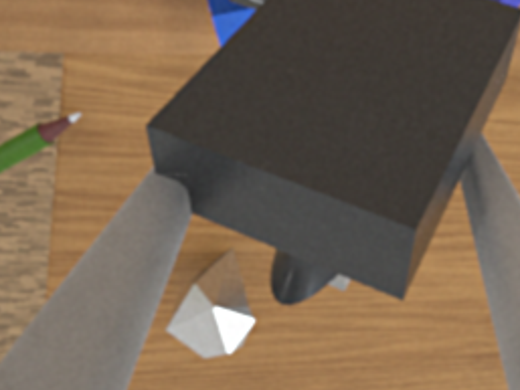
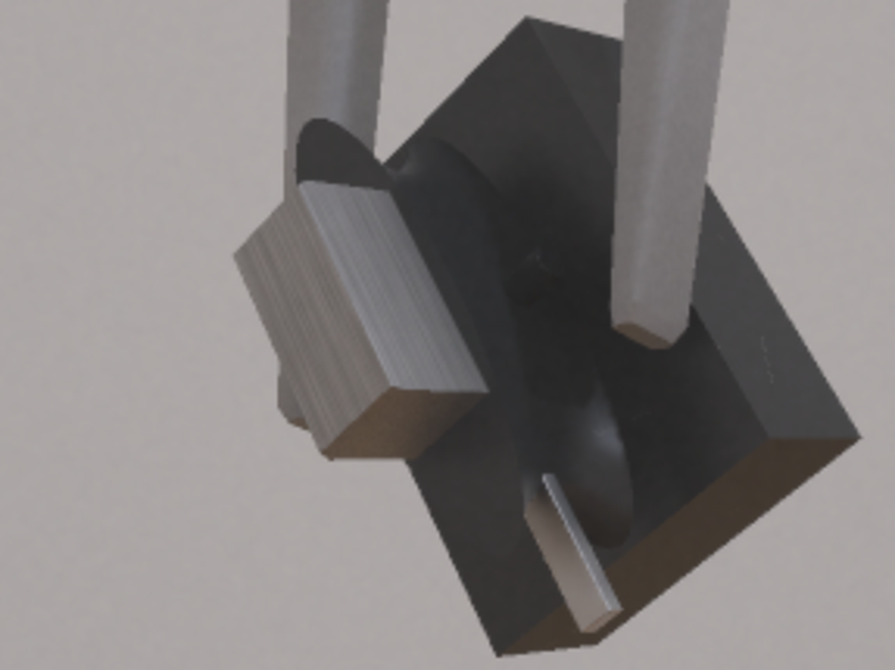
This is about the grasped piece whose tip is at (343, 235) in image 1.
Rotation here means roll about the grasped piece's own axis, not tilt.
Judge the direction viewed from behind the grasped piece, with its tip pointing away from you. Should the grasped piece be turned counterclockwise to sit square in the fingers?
Yes
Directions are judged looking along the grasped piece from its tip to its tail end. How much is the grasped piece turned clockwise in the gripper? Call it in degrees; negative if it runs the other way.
-23
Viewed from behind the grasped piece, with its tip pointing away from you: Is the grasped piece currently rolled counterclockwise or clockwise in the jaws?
Clockwise
